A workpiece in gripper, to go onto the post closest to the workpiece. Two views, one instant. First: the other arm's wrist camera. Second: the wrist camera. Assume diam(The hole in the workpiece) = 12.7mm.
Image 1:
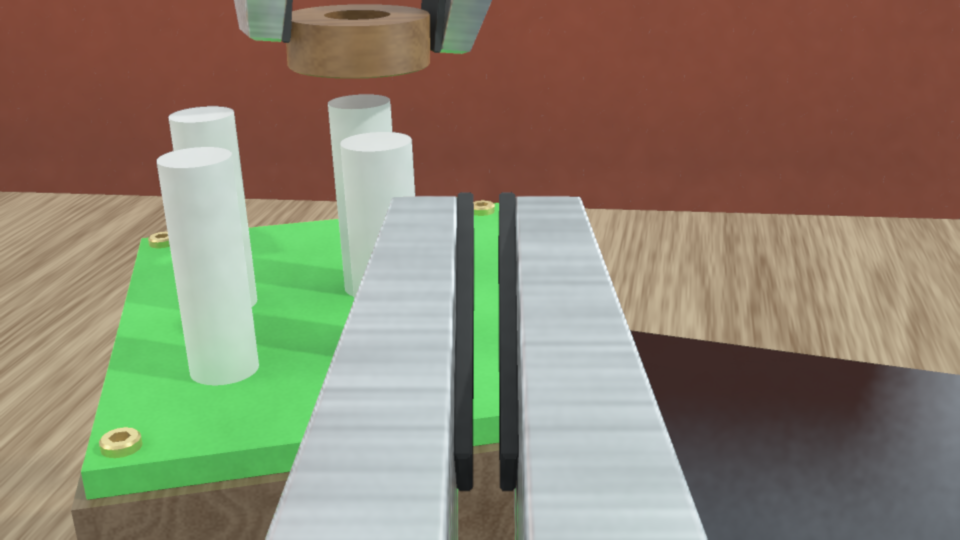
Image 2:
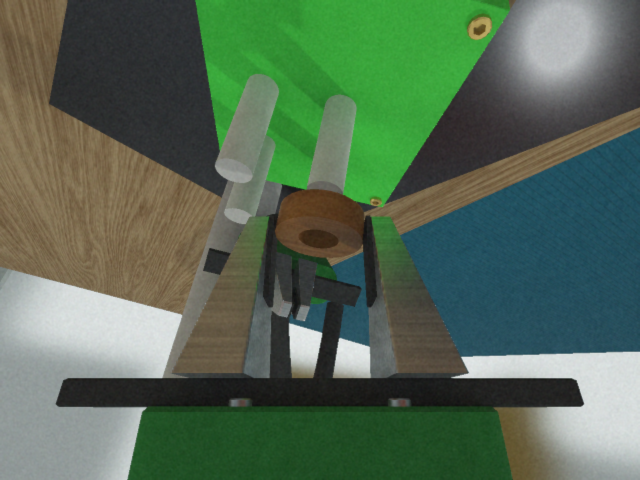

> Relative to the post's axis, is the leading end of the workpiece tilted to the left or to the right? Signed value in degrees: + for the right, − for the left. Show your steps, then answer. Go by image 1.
Leading end at (359, 64)
10 mm back along its center line: (357, 11)
If it were straight, that would be at (355, 12)
The difference has a component of 1.8 px to the right
At about 5.28 px/mm, that's 1.8 / 5.28 = 0.3 mm
Its tail end leans asin(0.3 / 10) = 2° that way, so its leading end points to the left
=> -2
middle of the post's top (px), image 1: (359, 101)
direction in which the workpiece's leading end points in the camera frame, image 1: [0.00, 0.93, 0.37]
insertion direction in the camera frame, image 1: [0.03, 0.92, 0.38]
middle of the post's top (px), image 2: (324, 192)
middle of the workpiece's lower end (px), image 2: (322, 213)
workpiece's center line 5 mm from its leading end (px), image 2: (320, 226)
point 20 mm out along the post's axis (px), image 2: (314, 246)
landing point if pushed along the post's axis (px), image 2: (325, 194)
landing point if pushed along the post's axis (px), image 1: (362, 102)
